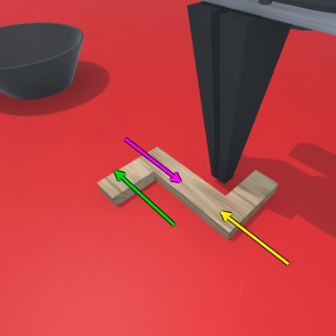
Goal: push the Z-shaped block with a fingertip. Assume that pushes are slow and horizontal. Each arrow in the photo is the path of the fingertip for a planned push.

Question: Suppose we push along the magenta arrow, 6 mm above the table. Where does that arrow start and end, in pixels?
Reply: From [126, 139] to [179, 180]

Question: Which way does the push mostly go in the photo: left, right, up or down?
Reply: right

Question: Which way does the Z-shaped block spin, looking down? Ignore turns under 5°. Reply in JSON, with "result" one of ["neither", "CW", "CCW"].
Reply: {"result": "neither"}
